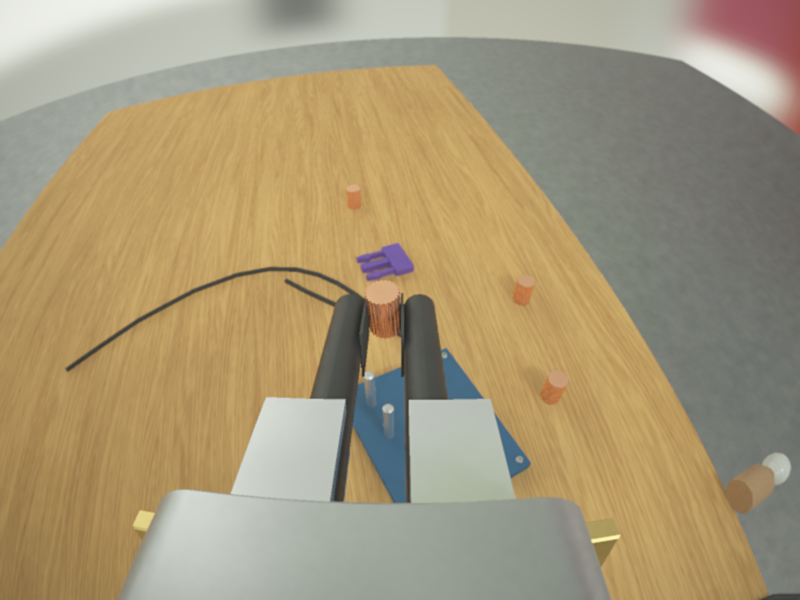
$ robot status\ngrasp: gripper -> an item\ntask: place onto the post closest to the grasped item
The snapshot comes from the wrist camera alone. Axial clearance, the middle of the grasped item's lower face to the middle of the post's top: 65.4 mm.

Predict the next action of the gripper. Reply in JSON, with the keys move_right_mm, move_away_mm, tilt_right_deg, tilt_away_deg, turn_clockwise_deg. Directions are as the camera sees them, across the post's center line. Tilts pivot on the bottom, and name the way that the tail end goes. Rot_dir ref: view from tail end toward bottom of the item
{"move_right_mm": -0.5, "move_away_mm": -2.6, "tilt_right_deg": 3, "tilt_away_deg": 0, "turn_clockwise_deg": 0}
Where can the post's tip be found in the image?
(388, 407)
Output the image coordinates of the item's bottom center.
(386, 326)
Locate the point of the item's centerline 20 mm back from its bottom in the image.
(382, 294)
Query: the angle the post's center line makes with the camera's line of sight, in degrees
31°
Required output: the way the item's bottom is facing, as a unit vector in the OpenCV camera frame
[0.05, 0.70, 0.71]
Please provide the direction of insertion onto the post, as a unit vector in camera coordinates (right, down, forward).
[0.00, 0.70, 0.71]
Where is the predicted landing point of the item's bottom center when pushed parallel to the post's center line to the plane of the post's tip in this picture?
(388, 403)
